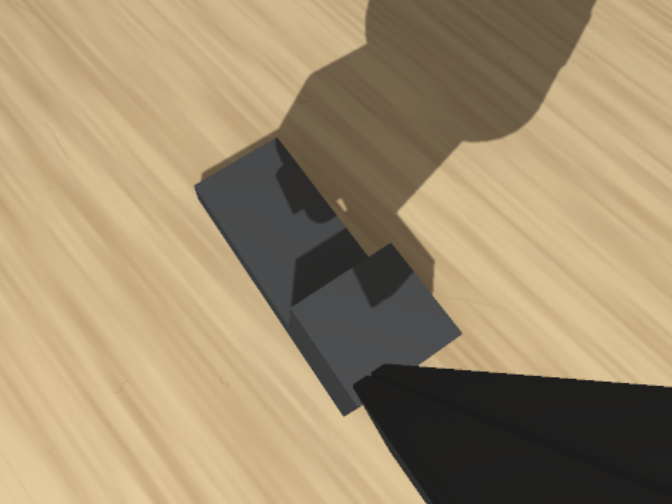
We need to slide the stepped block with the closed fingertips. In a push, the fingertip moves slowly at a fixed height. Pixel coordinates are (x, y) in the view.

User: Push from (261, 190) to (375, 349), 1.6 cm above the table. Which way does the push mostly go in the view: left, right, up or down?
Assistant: down

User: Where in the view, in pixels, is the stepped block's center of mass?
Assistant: (331, 291)

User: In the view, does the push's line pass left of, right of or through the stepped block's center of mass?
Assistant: Through it

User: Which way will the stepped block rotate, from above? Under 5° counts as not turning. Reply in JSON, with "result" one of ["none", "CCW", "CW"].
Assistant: {"result": "none"}
